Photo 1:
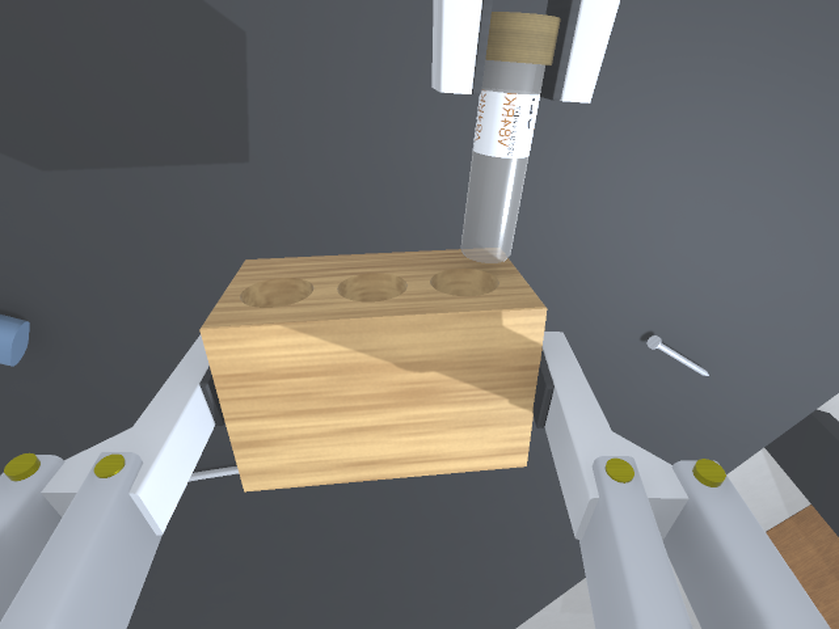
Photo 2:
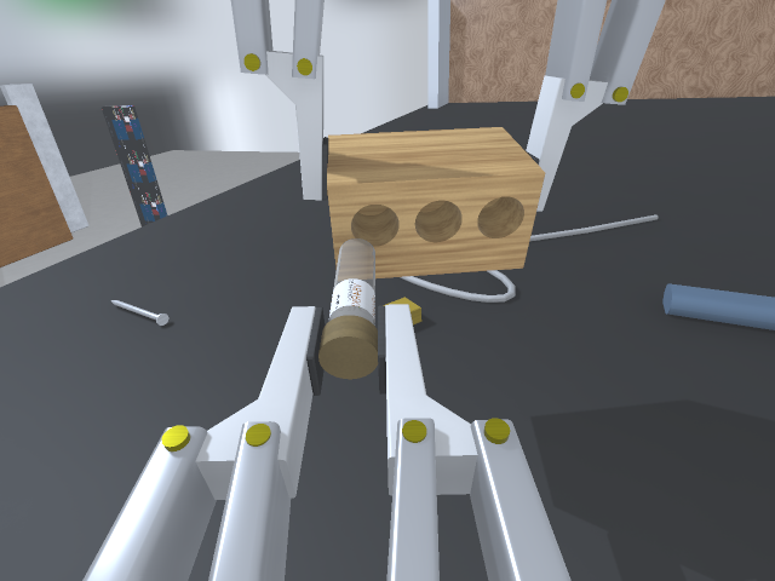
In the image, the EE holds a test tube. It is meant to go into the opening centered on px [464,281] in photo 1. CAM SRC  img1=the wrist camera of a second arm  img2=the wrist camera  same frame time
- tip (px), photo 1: (484,254)
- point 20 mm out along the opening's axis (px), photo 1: (467,196)
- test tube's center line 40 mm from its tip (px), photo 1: (512,73)
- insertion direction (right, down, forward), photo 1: [0.01, 0.88, 0.47]
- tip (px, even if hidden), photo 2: (357,252)
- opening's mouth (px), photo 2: (375,226)
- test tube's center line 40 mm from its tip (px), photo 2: (351,331)
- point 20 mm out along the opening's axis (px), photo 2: (380,260)
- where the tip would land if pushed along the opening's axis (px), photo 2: (357,247)
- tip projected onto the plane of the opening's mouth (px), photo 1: (484,267)
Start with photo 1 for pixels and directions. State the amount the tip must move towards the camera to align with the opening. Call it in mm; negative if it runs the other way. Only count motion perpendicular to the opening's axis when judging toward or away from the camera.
9.2
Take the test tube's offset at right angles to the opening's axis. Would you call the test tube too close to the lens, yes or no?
No
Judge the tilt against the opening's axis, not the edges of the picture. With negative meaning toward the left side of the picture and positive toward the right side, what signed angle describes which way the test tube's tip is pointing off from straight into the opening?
-5°
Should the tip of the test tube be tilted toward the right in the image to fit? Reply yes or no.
yes
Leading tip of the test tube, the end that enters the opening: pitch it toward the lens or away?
Toward the lens
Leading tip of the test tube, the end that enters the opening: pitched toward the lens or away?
Away
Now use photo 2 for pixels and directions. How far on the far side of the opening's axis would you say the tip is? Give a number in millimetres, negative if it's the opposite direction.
7.6
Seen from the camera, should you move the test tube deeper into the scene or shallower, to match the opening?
Shallower
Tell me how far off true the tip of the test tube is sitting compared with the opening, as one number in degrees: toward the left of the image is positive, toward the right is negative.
-5°
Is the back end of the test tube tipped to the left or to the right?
left
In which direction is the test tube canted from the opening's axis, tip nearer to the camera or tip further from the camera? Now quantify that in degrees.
further, 3°
